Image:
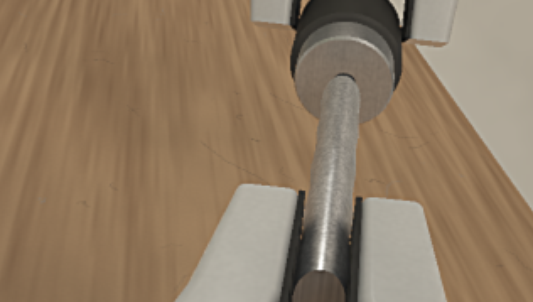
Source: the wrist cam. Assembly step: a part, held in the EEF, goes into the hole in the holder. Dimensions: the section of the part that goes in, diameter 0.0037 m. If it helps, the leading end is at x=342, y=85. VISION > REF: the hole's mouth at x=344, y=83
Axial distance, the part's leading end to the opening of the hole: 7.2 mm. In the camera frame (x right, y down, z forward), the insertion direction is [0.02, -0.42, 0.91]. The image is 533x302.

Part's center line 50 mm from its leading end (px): x=319, y=290
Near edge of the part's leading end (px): x=344, y=75
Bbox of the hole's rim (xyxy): [332, 72, 355, 93]
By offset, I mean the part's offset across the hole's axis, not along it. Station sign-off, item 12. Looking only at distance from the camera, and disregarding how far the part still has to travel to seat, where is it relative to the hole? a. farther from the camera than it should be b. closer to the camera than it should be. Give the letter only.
b
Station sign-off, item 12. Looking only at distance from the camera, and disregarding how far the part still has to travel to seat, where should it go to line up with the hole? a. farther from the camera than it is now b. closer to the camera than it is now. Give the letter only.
a
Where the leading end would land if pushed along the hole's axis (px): x=345, y=66
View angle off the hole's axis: 26°
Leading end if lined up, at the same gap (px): x=341, y=102
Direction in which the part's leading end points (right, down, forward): [0.02, -0.42, 0.91]
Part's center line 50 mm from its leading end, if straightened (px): x=319, y=290
